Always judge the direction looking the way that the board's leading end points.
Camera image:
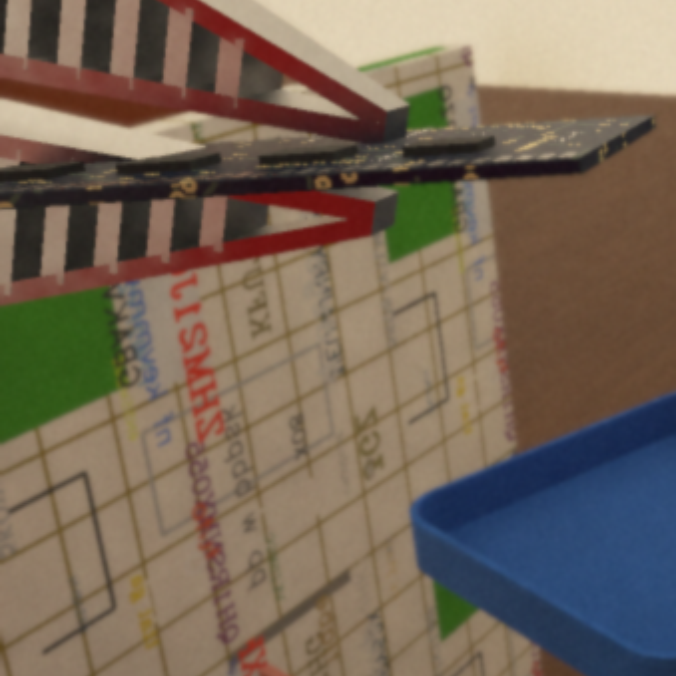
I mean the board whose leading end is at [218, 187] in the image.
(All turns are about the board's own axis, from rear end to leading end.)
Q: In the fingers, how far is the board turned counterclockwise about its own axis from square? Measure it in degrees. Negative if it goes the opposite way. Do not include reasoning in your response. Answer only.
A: -15
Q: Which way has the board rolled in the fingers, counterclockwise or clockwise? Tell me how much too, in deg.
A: clockwise, 15 degrees
